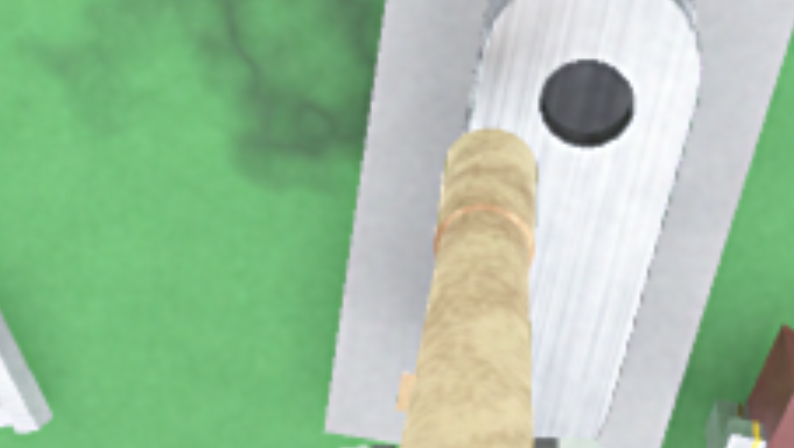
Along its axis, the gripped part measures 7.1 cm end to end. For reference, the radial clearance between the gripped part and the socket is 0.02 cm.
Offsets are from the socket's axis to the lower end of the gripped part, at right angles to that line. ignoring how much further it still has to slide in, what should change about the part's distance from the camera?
make it closer

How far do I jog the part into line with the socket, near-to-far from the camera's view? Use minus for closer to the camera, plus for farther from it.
-1.4 mm

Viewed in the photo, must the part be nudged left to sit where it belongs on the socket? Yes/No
No
